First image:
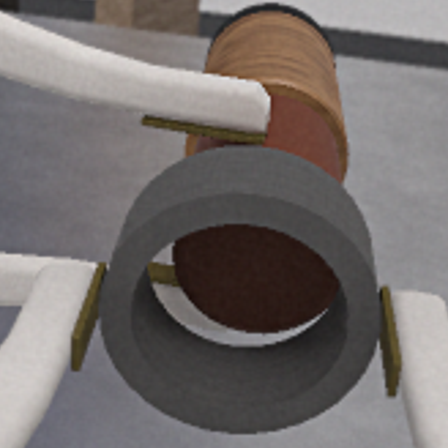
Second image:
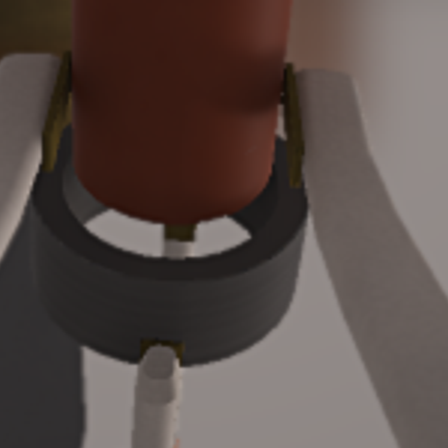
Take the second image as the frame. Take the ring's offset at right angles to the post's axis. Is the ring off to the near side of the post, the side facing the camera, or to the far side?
near

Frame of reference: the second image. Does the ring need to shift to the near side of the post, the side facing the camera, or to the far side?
far

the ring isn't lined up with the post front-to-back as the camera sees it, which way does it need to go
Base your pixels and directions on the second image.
back, away from the camera
